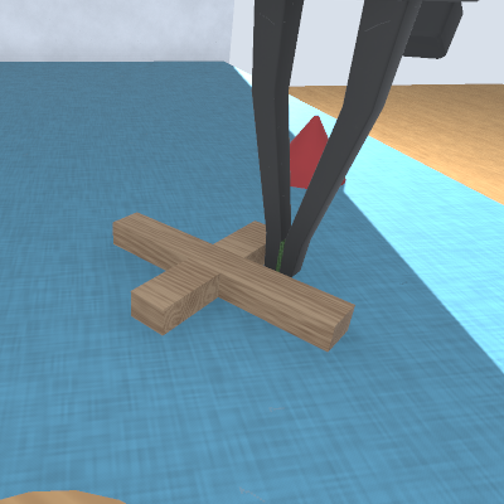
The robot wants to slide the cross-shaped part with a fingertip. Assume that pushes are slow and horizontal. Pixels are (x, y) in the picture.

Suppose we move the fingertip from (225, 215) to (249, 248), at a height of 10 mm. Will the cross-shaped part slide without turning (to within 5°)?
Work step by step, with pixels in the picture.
In the picture, it goes mostly down.
The center of mass is at (215, 269).
The push's line passes right of the center of mass.
Pushing down, right of the center of mass, turns it clockwise.
Answer: No
